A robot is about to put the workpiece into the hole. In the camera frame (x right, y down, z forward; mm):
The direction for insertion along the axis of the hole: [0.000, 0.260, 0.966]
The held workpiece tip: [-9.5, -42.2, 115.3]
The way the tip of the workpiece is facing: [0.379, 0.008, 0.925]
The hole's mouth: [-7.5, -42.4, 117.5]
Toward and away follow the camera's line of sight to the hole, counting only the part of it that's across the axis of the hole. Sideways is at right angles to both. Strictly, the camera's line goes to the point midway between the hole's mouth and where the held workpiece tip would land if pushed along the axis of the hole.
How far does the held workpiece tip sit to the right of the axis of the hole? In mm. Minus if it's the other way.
-2.1
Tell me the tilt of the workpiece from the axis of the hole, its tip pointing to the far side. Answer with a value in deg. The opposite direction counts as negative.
12
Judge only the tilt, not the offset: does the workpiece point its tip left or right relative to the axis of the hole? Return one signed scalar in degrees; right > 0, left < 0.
24
